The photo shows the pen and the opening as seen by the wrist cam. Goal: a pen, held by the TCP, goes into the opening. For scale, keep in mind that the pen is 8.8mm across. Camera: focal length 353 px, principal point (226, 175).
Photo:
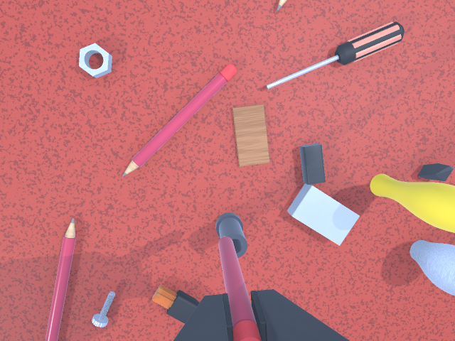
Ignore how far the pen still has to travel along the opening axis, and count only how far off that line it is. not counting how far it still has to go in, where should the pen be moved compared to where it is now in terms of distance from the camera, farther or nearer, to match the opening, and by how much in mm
farther, 10.4 mm
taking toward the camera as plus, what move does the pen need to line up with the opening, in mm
-10.4 mm
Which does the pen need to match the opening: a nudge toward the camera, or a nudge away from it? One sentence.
It needs a nudge away from the camera.
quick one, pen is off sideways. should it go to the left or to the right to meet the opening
to the right
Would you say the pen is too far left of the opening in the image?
Yes
